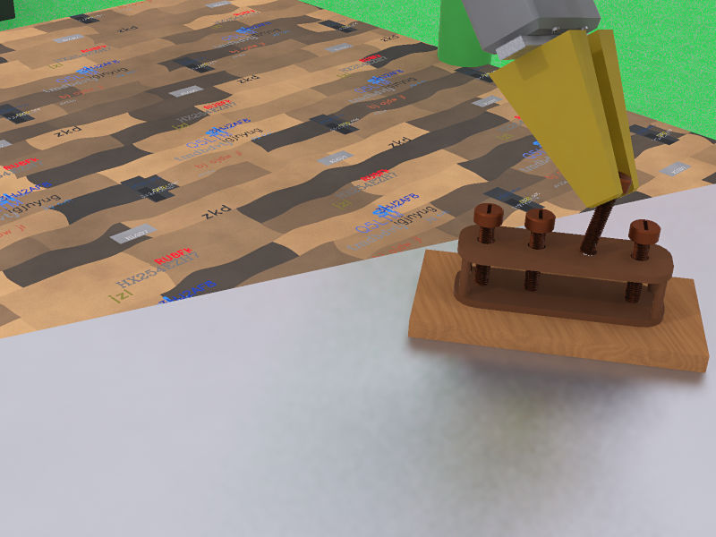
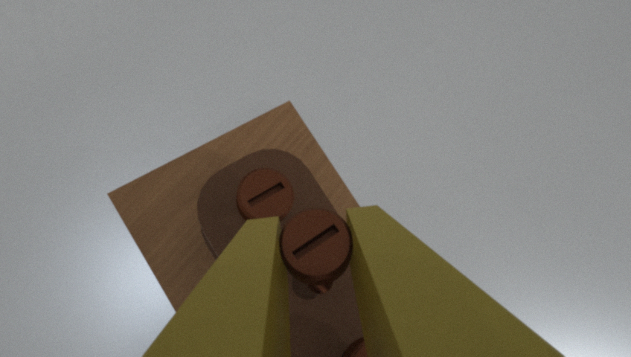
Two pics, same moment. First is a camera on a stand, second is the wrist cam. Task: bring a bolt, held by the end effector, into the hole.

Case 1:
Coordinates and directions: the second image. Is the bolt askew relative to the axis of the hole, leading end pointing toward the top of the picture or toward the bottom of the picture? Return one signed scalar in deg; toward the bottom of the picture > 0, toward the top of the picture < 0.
7
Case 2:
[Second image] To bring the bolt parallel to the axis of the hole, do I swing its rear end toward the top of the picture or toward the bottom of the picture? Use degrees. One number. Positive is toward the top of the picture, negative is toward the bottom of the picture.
-7
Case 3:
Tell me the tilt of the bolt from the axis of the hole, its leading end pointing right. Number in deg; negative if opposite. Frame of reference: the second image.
14
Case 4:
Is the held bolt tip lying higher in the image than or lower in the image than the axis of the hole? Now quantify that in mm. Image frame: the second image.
0.7 mm higher
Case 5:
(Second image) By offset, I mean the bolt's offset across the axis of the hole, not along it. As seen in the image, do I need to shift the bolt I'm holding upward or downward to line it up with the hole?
downward
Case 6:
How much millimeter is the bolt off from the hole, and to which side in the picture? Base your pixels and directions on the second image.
3.6 mm to the right
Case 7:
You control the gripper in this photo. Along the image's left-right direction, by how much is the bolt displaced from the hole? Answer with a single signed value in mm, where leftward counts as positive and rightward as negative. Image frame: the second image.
-3.6 mm
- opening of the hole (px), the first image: [587, 251]
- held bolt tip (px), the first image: [585, 251]
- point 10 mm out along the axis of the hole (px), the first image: [590, 233]
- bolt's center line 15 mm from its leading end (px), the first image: [596, 225]
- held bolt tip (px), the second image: [319, 280]
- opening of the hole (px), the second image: [307, 283]
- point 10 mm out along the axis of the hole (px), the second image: [314, 281]
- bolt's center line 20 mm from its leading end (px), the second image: [318, 266]
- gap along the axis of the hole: 1.1 mm
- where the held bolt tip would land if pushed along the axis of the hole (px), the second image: [318, 280]
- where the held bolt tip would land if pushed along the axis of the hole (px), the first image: [585, 253]
